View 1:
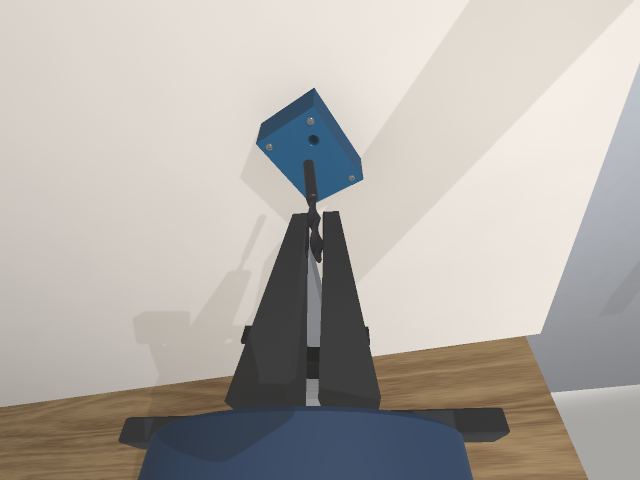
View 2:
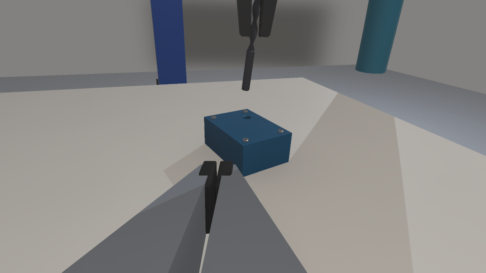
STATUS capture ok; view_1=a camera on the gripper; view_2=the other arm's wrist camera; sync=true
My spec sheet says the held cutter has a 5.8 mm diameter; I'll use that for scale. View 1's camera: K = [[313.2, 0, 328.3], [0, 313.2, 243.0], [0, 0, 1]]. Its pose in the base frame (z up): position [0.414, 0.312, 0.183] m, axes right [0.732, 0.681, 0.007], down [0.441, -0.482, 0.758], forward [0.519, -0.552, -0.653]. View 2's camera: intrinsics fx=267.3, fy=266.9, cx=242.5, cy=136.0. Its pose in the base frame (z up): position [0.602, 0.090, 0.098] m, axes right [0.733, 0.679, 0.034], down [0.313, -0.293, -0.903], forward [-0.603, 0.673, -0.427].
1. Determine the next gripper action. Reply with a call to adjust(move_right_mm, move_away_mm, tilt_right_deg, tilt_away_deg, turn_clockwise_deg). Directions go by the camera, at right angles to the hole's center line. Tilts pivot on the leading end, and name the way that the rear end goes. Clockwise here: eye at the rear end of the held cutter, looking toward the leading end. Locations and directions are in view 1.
adjust(1.9, -0.3, -5, 1, 0)
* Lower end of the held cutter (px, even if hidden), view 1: (308,163)
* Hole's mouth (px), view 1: (313,140)
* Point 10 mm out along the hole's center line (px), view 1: (312,150)
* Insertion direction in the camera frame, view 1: [-0.01, -0.76, 0.65]
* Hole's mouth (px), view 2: (246,117)
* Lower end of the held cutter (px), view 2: (245,90)
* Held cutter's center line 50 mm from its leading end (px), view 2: (255,17)
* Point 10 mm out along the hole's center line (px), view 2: (247,104)
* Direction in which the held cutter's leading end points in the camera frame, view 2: [-0.13, 0.90, 0.42]
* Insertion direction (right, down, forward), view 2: [-0.03, 0.90, 0.43]
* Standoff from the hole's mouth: 22 mm
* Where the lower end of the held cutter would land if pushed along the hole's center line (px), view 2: (244,117)
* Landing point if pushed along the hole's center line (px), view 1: (309,140)
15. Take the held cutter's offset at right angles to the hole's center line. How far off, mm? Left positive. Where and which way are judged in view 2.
2 mm
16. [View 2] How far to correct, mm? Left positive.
-2 mm
